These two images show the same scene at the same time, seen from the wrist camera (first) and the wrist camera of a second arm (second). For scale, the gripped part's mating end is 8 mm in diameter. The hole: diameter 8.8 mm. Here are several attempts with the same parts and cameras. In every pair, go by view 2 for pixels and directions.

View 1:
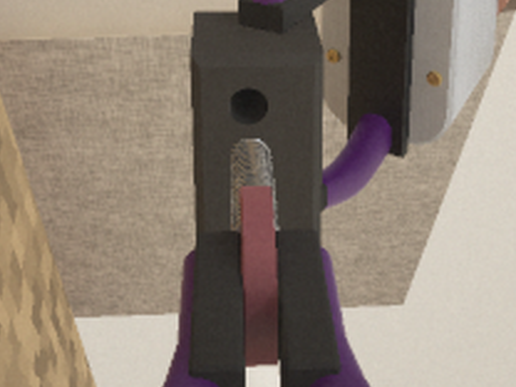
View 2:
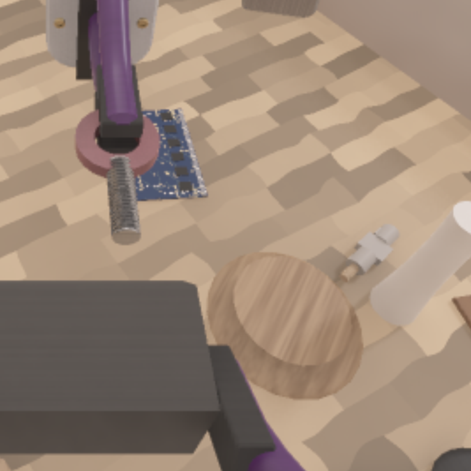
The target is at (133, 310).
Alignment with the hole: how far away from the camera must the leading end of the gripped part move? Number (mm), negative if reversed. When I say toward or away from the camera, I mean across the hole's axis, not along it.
0
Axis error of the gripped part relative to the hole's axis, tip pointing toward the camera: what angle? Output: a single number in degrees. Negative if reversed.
0
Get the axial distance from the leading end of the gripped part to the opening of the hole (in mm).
20 mm

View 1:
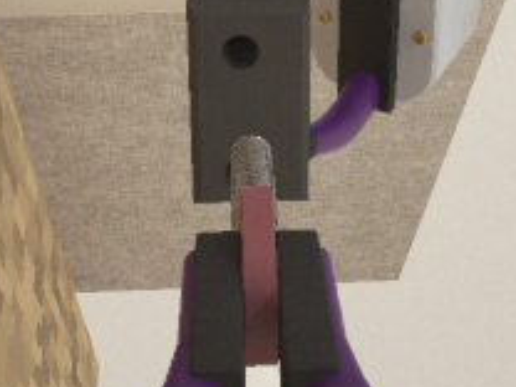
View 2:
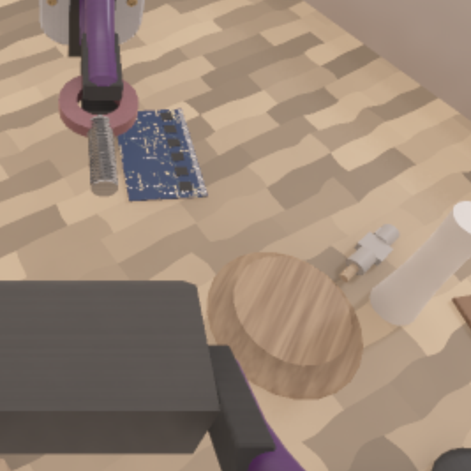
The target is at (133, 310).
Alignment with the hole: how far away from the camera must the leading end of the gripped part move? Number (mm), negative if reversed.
2
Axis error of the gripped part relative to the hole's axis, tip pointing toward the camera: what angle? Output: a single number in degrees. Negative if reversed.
0
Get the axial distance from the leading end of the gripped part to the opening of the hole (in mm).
34 mm

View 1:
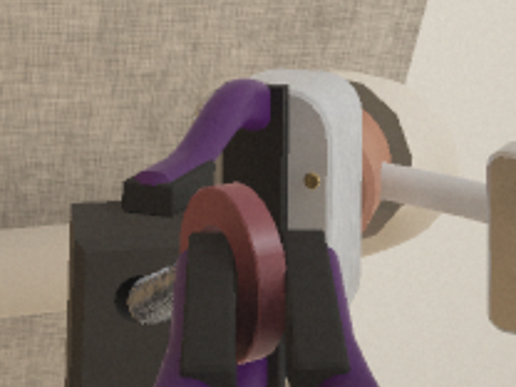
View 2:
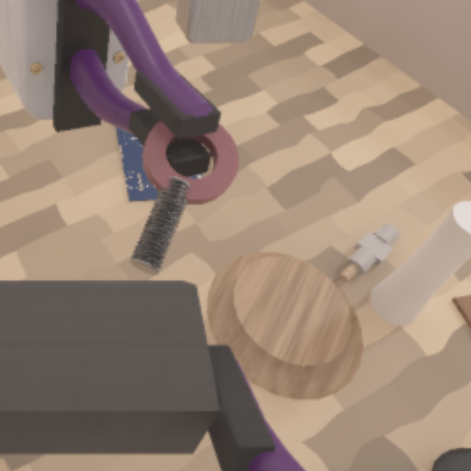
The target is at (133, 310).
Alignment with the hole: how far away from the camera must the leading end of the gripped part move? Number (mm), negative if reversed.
0
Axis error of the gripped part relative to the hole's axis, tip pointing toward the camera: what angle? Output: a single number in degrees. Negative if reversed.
-13
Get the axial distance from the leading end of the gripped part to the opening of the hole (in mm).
11 mm

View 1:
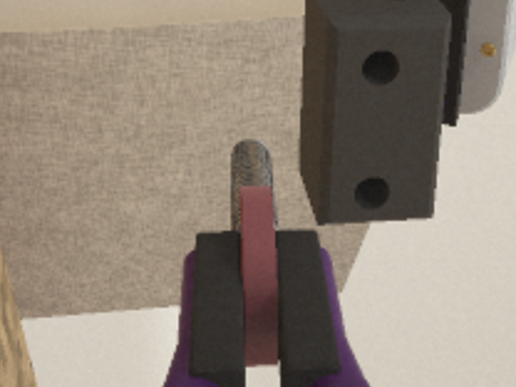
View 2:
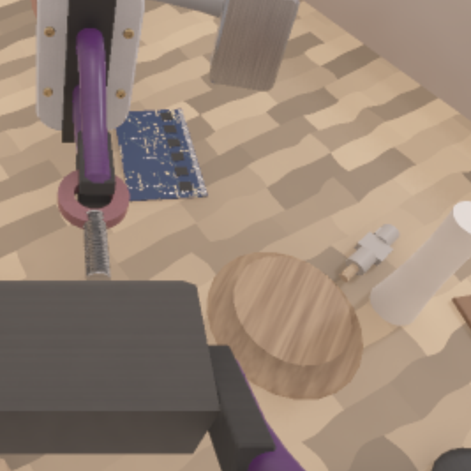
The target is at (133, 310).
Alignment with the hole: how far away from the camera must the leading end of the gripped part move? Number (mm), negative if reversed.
-32
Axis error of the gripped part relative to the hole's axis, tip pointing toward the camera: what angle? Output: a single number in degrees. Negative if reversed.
6
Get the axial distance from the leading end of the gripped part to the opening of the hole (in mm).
25 mm

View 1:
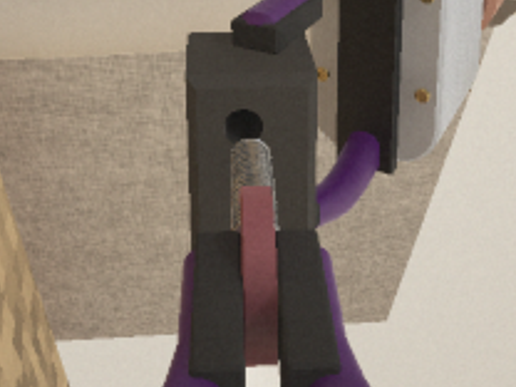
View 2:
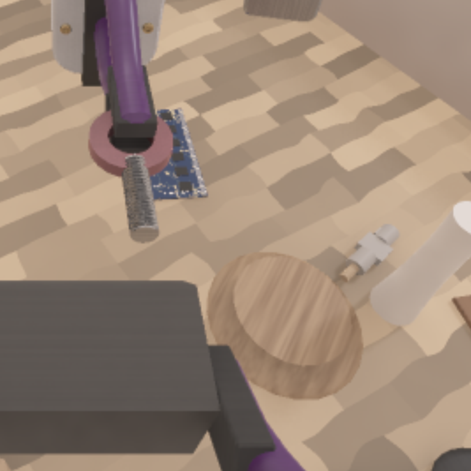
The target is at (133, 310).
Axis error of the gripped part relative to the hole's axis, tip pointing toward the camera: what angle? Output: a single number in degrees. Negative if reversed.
1
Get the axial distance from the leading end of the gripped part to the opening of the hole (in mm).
20 mm
